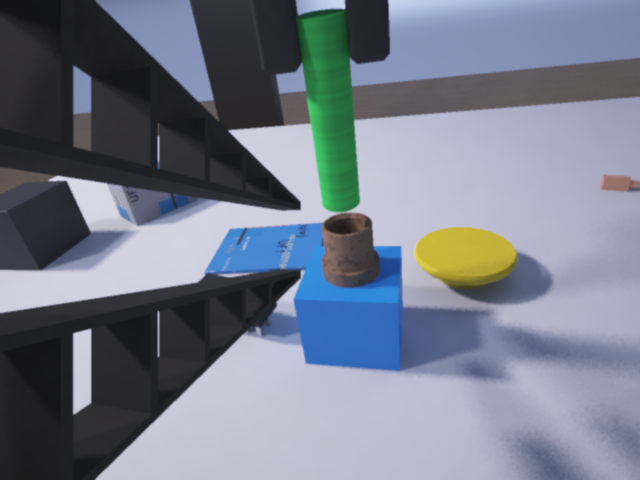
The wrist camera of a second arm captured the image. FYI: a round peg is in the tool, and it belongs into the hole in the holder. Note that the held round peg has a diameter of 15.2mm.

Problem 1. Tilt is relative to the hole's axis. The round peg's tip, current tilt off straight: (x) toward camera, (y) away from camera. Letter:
y

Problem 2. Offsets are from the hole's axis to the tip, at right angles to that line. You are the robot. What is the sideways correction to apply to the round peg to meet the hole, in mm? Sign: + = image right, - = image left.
+1.3 mm
